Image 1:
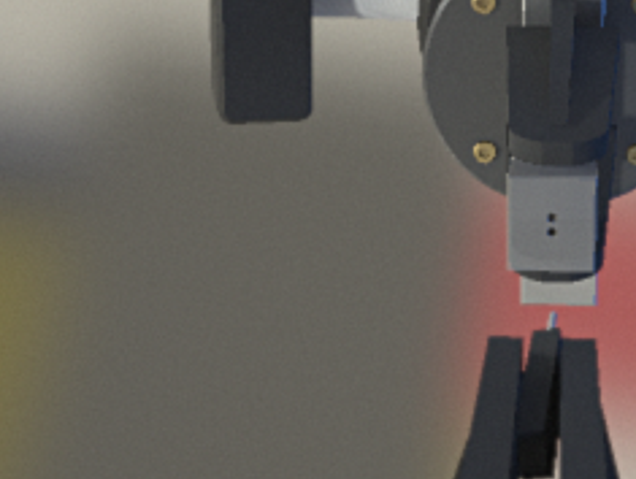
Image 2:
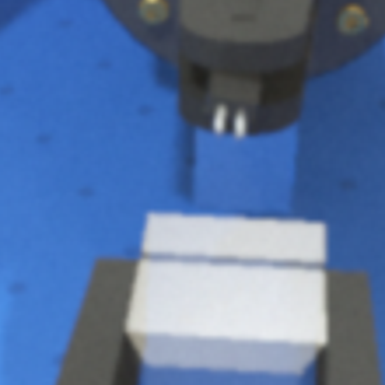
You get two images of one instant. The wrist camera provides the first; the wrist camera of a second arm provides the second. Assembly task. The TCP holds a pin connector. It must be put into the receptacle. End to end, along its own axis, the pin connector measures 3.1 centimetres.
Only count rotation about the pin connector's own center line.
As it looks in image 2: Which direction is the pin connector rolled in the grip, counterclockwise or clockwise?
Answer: clockwise

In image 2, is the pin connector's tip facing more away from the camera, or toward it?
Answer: toward

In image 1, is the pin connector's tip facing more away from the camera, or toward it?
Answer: away
